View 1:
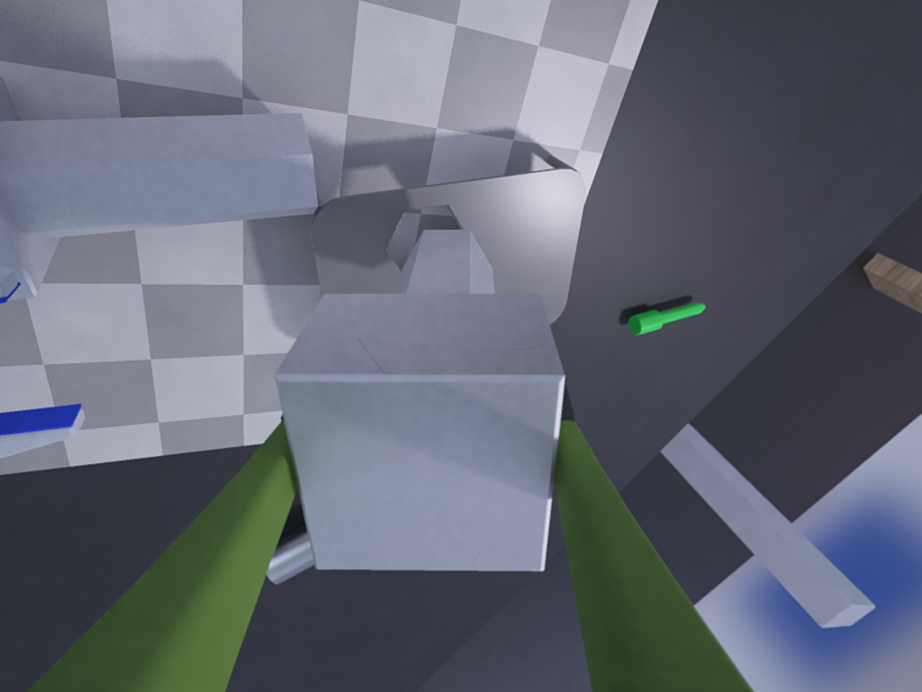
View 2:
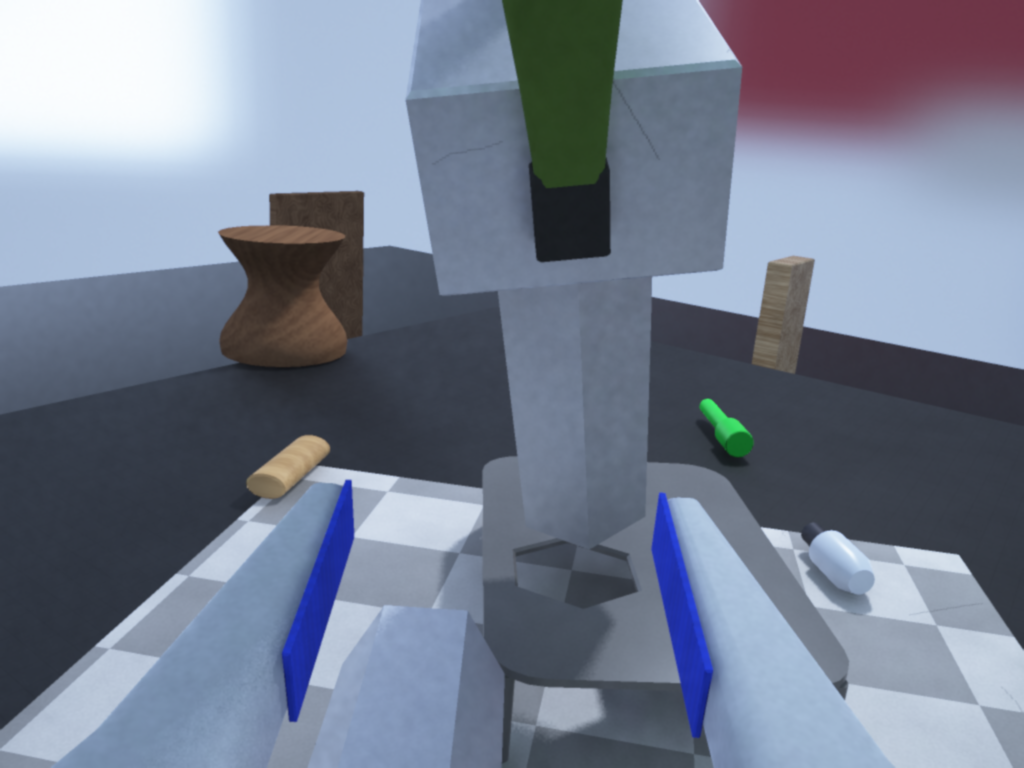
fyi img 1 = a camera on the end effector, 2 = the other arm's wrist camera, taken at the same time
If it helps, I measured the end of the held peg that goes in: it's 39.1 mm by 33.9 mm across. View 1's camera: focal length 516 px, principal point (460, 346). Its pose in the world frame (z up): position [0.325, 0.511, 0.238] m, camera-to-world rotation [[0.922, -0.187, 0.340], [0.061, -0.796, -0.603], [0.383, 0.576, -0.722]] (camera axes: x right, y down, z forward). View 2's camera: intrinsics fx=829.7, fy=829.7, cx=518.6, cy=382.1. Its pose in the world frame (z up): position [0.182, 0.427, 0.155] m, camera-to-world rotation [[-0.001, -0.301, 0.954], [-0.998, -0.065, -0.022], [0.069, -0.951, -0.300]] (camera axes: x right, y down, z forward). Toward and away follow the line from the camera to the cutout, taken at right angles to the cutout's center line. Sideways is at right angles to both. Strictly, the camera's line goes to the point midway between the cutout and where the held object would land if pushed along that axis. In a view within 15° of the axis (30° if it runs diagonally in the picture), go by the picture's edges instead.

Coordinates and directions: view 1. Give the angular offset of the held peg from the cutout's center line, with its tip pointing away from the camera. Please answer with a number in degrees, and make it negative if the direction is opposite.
21
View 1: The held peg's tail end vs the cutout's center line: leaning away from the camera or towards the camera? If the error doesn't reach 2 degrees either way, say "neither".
Towards
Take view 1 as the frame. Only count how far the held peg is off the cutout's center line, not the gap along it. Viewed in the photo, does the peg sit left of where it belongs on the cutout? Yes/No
No
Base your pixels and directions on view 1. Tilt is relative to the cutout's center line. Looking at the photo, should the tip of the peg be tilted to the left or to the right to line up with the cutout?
To the left.
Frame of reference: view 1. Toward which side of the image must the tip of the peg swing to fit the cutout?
Left
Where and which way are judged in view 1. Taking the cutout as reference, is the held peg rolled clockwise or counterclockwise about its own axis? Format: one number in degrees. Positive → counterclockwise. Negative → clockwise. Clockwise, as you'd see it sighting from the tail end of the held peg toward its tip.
0
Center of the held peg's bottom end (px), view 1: (447, 267)
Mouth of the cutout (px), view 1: (427, 244)
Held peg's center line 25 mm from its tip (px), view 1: (445, 289)
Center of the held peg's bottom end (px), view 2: (582, 495)
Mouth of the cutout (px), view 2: (575, 569)
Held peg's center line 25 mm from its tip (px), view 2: (579, 434)
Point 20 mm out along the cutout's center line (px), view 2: (581, 508)
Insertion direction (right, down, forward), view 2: [-0.07, 0.95, 0.30]
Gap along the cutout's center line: 0.0237 m
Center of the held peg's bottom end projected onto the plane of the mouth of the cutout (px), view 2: (574, 567)
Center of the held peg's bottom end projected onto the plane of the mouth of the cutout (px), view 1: (429, 244)
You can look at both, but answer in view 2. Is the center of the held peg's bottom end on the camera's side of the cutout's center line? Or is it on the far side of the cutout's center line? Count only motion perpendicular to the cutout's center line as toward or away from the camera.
Far side
